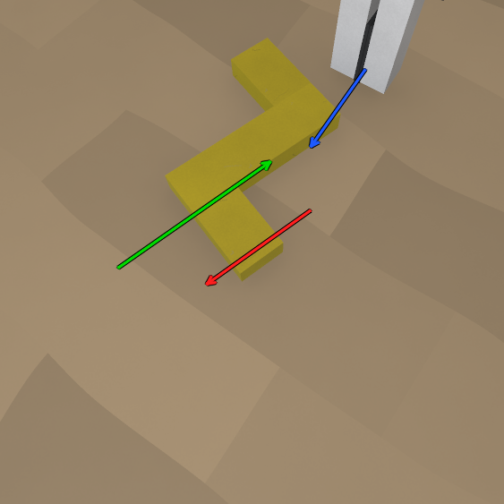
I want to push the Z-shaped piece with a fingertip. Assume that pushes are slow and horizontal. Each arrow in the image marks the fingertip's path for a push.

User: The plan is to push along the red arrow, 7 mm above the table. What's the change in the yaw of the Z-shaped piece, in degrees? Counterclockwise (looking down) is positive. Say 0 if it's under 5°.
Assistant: -29
